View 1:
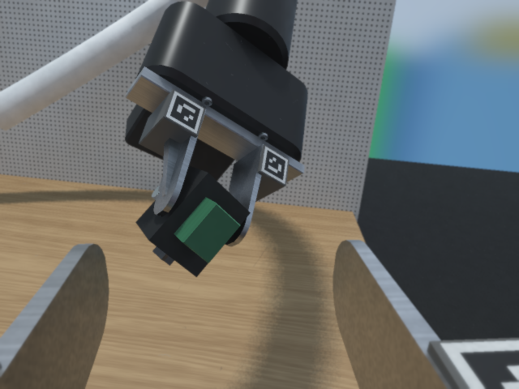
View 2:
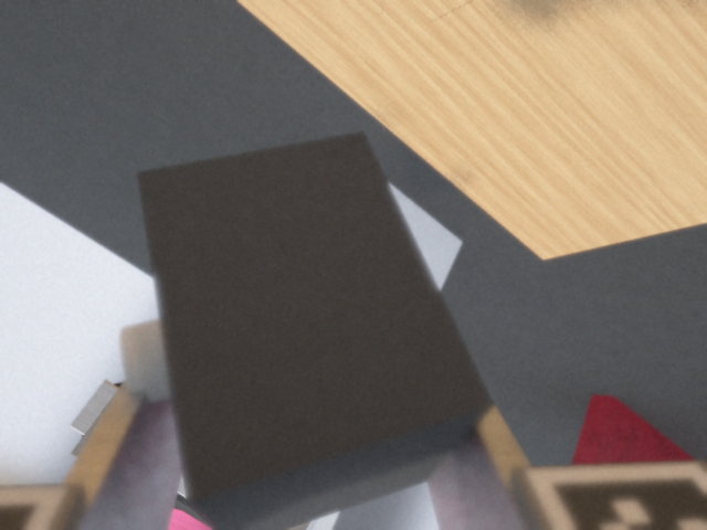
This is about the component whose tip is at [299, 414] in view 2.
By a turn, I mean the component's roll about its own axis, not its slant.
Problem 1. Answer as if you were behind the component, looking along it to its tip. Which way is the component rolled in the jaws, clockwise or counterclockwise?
Counterclockwise
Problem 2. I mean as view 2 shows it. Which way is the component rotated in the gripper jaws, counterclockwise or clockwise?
Counterclockwise
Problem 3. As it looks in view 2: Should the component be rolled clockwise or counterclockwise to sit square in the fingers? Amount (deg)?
Clockwise, 15°
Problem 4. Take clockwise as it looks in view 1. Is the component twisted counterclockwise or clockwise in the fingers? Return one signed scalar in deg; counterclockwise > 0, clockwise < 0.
-15
